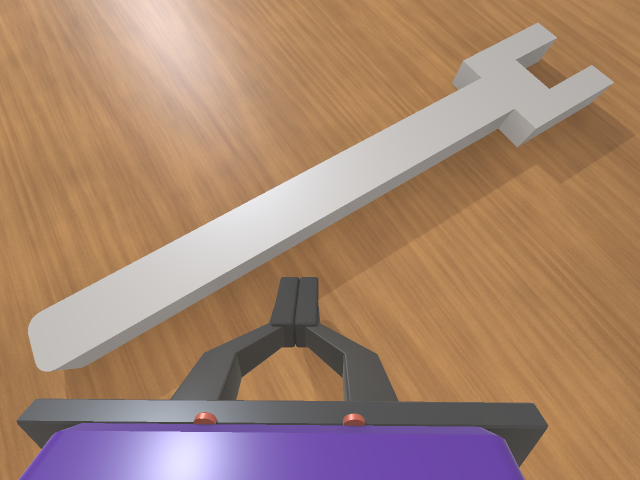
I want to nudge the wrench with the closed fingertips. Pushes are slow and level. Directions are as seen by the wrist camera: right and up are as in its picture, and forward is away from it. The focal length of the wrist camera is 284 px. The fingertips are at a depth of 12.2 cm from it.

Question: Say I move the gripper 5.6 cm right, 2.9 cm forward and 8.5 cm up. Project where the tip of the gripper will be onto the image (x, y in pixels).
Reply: (408, 119)

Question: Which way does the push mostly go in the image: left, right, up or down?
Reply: up

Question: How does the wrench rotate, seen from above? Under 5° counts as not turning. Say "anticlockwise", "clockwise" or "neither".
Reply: neither
